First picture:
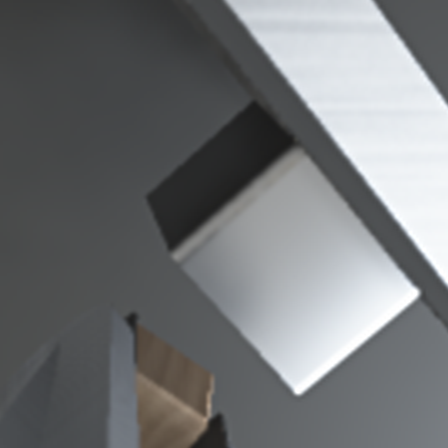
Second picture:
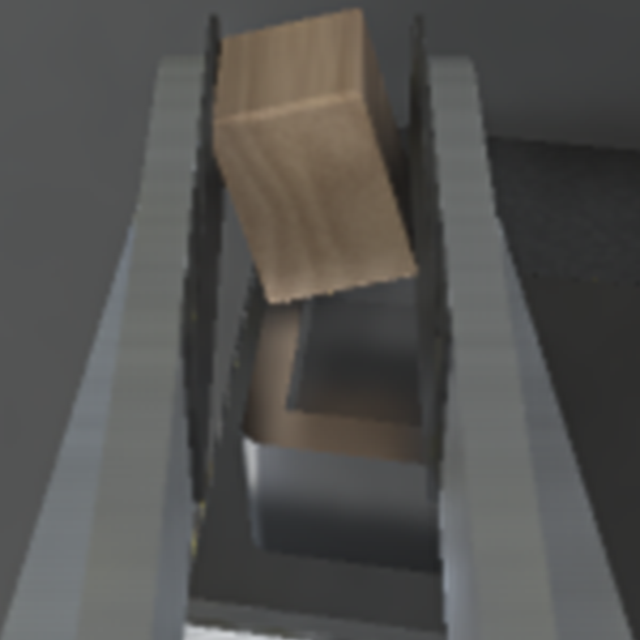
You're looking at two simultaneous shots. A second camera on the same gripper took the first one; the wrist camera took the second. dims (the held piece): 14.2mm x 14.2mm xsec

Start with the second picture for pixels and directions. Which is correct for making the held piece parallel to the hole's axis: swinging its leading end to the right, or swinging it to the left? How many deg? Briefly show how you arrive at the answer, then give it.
Leading end at (345, 241)
20 mm back along its center line: (289, 73)
If it were straight, that would be at (340, 97)
The difference has a component of 52.0 px to the left
At about 10.99 px/mm, that's 52.0 / 10.99 = 4.7 mm
Its rear end leans asin(4.7 / 20) = 14° that way, so its leading end points to the right
So: left, 14°
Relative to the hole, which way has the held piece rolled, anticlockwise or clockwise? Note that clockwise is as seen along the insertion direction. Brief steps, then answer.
Across its leading end, its midline runs from (280, 254) to (410, 228)
Matched to the hole, that would run from (281, 247) to (409, 235)
So it's rolled about 9° anticlockwise
So: anticlockwise
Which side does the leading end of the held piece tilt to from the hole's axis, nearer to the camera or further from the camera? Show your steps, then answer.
Leading end at (345, 241)
20 mm back along its center line: (289, 73)
If it were straight, that would be at (340, 97)
The difference has a component of 31.6 px further from the camera
At about 8.13 px/mm, that's 31.6 / 8.13 = 3.9 mm
Its rear end leans asin(3.9 / 20) = 11° that way, so its leading end points nearer to the camera
So: nearer
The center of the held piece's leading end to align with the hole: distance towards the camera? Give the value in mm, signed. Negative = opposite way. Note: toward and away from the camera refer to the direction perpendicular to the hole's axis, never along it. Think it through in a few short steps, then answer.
The second picture: leading end at (345, 241), hole at (387, 339)
The first picture: leading end at (170, 368), hole at (220, 293)
Let g be the gap along the axis, d the offset away from the second picture's camera, and s the offset to the right in the second picture
s ≈ -4.0 mm
In the second picture it looks 8.9 mm out along the axis: 0.57 g + 0.82 d + 0.02 s = 8.9
In the first picture it looks 11.6 mm out along the axis: 1.0 g - 0.09 d + 0.02 s = 11.6
Solving: g = 11.9 mm, d = 2.7 mm
So: +2.7
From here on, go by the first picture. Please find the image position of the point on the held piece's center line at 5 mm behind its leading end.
(149, 395)
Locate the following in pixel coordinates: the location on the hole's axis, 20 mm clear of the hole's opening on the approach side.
(105, 392)
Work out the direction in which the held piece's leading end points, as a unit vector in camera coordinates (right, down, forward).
[0.58, -0.69, -0.43]
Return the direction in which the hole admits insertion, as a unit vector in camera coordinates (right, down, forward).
[0.76, -0.63, -0.18]
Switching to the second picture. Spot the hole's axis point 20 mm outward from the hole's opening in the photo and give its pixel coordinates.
(386, 208)
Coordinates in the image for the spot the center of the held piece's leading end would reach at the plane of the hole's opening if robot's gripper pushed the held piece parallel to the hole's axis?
(347, 318)
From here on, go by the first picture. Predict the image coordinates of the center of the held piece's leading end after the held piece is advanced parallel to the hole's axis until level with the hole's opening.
(238, 310)
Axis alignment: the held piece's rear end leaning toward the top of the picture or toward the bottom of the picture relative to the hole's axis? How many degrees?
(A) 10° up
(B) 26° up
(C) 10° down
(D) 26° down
C
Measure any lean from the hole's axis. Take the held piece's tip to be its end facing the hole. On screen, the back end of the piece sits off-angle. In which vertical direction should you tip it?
Up
